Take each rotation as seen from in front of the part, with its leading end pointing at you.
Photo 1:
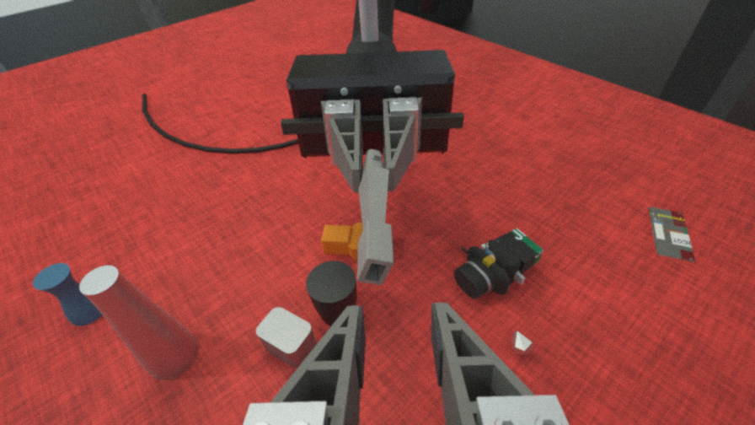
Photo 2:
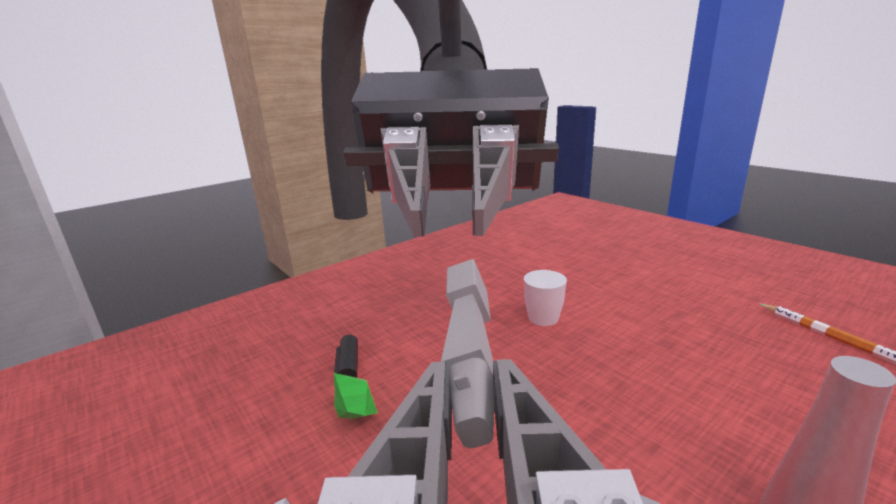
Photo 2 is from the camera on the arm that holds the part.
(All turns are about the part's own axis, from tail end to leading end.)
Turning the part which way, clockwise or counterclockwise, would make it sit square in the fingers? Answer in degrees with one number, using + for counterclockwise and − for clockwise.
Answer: 19
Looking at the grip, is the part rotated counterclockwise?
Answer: No
